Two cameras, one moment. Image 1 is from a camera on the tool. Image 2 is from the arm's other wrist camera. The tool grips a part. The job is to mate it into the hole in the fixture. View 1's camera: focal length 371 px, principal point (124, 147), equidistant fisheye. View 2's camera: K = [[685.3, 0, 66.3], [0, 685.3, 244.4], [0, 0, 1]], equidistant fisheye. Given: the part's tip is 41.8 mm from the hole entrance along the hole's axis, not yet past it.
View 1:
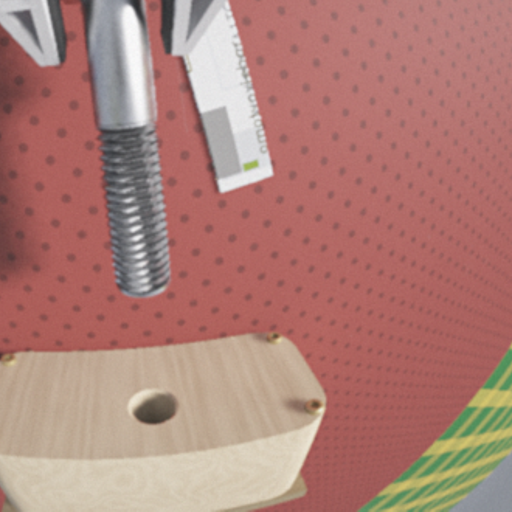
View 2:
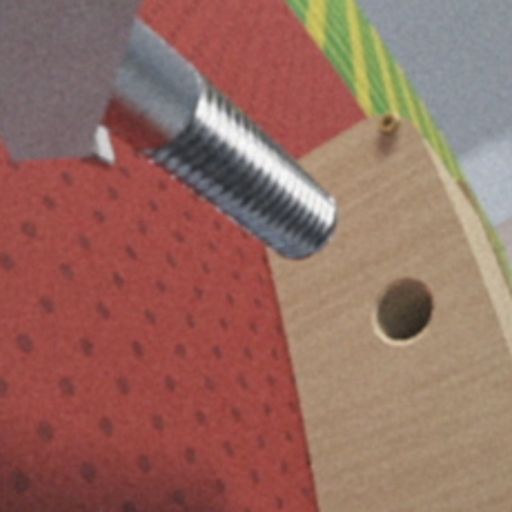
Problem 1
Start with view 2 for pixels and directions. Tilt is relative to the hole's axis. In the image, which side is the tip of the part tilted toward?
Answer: Left
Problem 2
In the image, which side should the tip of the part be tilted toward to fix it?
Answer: Right
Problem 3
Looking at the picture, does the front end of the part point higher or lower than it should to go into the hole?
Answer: higher
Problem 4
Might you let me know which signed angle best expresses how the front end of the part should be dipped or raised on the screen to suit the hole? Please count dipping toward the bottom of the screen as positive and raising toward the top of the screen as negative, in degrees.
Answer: +2°
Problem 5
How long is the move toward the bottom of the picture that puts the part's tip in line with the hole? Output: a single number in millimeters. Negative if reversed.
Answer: -0.6
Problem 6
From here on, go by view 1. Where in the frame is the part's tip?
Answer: (143, 283)
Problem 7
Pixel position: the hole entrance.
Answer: (153, 406)
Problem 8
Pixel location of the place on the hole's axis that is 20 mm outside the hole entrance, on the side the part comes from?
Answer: (150, 355)
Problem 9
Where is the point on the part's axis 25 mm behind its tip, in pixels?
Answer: (131, 171)
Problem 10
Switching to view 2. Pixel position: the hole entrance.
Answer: (402, 310)
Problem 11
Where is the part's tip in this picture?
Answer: (303, 224)
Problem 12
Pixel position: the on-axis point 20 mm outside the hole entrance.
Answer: (360, 274)
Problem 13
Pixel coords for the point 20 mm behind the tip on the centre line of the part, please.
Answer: (230, 162)
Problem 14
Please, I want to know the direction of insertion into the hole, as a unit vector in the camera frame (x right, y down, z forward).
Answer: [0.73, 0.38, 0.57]
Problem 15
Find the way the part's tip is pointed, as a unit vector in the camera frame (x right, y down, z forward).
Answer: [0.70, 0.37, 0.61]
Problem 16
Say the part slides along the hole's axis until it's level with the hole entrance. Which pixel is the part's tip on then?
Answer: (405, 312)
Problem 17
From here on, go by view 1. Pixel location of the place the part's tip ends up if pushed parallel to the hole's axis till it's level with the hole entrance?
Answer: (151, 407)
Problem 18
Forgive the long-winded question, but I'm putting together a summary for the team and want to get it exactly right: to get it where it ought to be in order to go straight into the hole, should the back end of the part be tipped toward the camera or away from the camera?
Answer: Away
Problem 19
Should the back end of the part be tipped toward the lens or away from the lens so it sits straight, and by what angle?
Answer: Away from the lens, 2°
